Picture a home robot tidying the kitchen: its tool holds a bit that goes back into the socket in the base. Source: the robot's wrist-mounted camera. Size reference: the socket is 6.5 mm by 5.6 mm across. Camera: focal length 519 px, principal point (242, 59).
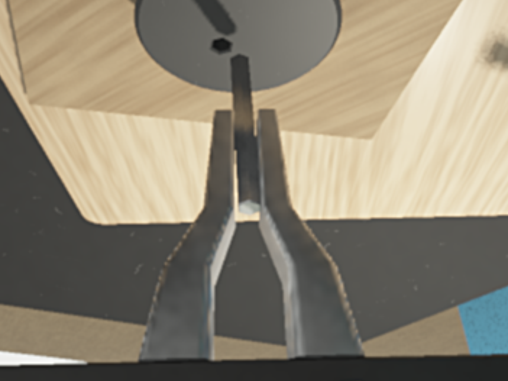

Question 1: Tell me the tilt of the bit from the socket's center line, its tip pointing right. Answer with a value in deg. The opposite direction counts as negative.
-2.6
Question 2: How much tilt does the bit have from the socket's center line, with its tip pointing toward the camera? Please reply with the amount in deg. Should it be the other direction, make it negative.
-5.6
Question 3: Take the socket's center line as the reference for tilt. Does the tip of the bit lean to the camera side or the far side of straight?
It leans to the far side, by 5.6°.
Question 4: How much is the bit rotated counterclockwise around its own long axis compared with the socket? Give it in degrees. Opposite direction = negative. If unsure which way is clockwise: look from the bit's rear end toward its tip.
+10.7
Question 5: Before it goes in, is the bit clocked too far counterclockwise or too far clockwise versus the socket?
counterclockwise
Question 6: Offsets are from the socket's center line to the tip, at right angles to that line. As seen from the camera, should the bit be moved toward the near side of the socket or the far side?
far
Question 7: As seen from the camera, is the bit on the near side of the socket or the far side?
near
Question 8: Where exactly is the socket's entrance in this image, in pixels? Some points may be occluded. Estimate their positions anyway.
(221, 46)
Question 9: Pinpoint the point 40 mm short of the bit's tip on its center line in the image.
(247, 173)
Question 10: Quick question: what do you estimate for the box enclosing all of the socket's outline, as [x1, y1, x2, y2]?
[211, 39, 230, 52]
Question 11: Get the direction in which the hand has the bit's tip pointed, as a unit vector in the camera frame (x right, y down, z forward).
[-0.05, -0.67, 0.74]
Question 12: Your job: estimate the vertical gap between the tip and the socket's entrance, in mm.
6.9 mm
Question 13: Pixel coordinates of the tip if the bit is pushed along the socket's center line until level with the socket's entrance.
(239, 43)
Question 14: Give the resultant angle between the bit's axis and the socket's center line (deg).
6.1°
